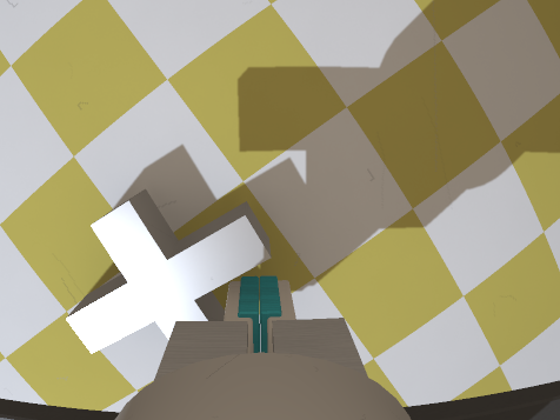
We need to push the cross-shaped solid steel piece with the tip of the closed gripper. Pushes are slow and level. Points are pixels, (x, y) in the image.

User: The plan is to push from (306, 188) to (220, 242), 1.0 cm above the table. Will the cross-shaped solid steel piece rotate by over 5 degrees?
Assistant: No
